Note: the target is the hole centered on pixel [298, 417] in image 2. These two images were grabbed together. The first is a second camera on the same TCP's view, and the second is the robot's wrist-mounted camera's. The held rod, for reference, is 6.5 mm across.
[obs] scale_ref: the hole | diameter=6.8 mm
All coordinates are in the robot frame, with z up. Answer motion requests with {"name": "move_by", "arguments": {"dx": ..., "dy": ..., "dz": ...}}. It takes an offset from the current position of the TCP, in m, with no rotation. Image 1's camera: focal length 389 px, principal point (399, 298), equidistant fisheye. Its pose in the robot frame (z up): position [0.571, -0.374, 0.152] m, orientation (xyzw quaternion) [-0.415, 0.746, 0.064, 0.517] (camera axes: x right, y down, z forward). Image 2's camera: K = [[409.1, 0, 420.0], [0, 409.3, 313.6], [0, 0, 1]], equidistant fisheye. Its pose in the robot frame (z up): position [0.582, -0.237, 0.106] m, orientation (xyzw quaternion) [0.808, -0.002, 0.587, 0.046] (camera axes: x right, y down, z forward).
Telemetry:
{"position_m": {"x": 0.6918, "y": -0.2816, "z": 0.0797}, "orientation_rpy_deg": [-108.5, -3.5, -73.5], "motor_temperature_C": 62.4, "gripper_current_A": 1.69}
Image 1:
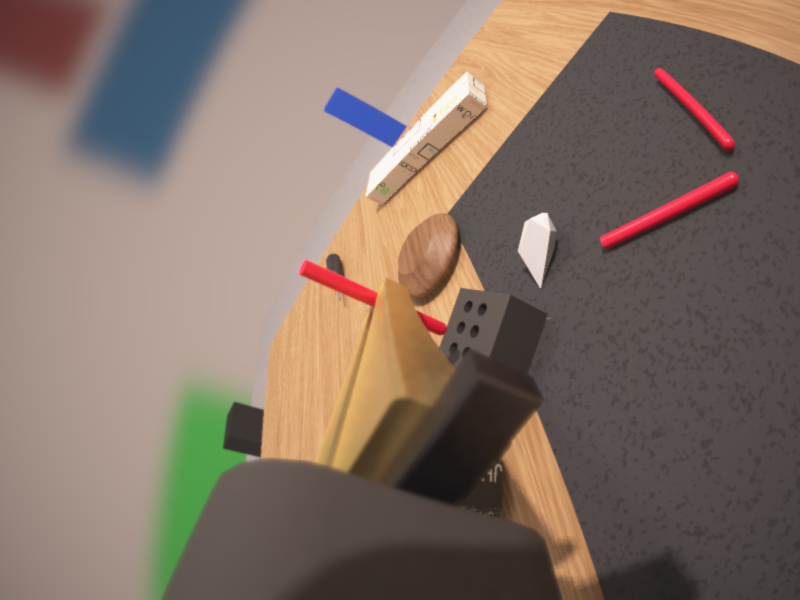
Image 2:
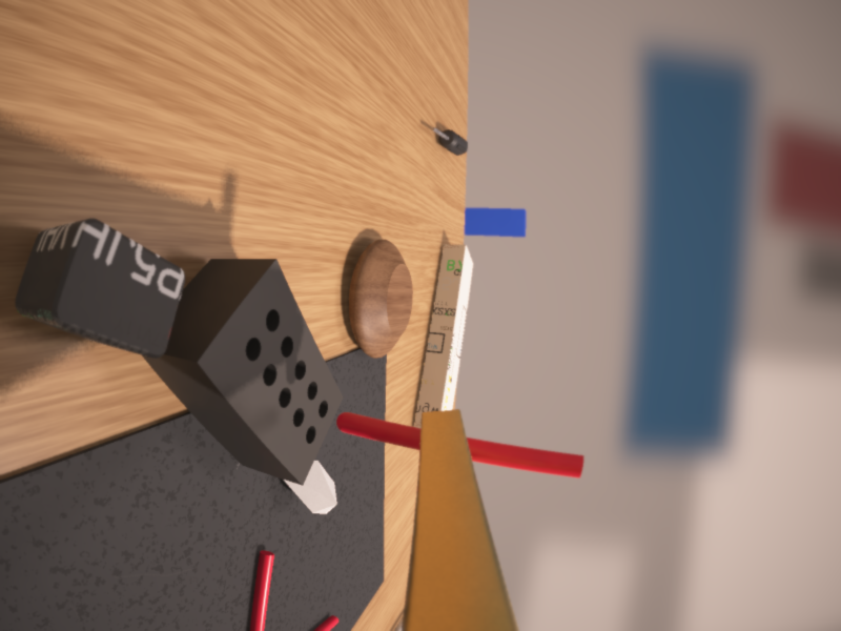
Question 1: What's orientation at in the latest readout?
[-108.5, -3.5, -73.5]
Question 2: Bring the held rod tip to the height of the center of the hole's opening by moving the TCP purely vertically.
{"name": "move_by", "arguments": {"dx": 0.0000, "dy": 0.0000, "dz": -0.0173}}
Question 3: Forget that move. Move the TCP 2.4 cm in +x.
{"name": "move_by", "arguments": {"dx": 0.0240, "dy": 0.0000, "dz": 0.0000}}
